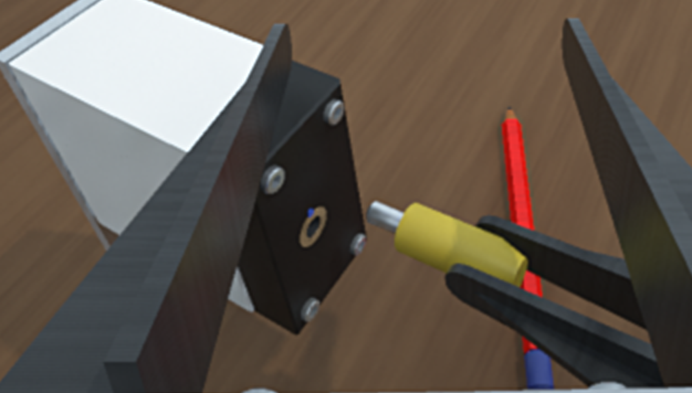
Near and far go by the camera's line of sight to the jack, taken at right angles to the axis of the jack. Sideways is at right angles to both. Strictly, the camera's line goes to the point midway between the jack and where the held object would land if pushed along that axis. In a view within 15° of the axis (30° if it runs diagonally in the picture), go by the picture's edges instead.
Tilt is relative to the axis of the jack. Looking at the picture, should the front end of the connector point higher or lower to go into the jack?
higher

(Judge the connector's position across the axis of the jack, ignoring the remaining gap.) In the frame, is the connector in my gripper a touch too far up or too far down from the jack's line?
up

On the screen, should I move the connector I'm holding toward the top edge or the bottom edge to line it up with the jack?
bottom

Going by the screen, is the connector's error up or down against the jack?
The error is up on the screen.

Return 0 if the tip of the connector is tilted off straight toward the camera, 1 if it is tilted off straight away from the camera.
1

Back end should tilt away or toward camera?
away

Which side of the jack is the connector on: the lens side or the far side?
the far side
